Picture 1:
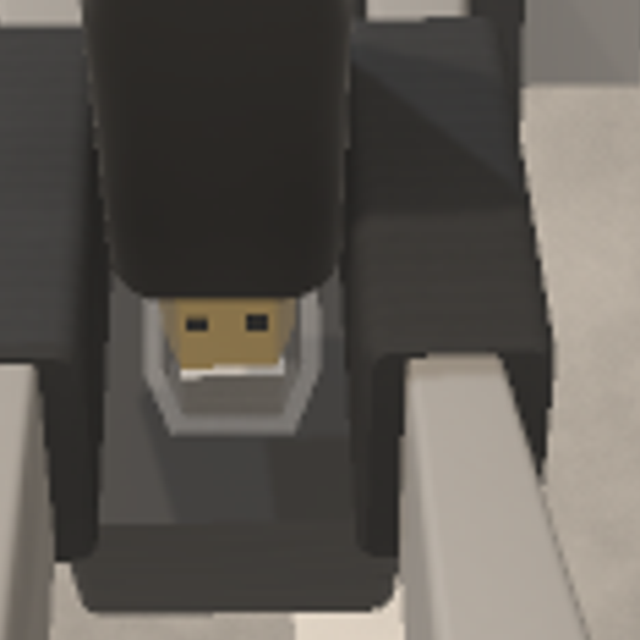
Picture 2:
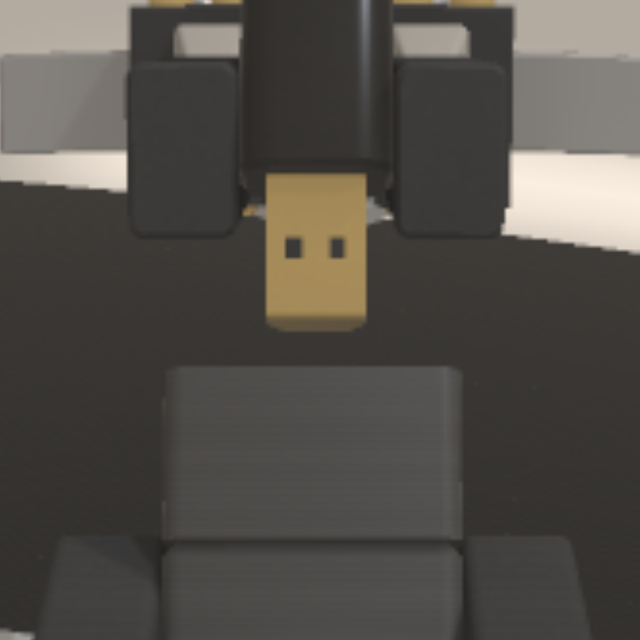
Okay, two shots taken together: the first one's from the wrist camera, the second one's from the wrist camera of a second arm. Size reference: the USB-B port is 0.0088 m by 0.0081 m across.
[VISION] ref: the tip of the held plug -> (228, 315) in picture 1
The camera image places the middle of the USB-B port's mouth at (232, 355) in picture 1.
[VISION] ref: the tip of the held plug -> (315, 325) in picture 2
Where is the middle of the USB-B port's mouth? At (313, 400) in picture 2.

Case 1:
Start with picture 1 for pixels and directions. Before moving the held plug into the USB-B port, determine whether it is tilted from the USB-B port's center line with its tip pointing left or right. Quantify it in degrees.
0°

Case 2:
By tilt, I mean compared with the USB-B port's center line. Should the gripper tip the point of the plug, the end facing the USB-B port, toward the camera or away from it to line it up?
Away from it

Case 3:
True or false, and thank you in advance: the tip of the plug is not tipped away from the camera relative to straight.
True
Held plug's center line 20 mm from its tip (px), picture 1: (222, 130)
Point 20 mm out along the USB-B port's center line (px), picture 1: (228, 225)
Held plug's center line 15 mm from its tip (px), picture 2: (316, 148)
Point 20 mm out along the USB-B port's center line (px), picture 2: (314, 171)
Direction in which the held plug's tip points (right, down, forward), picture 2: [0.00, 1.00, 0.00]
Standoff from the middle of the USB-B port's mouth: 6.4 mm
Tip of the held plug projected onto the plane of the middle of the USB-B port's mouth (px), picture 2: (315, 400)
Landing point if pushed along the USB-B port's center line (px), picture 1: (229, 352)

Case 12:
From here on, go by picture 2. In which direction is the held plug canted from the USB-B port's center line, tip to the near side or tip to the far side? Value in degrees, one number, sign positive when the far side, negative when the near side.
7

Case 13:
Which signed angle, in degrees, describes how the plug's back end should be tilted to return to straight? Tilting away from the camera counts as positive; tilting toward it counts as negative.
+7°
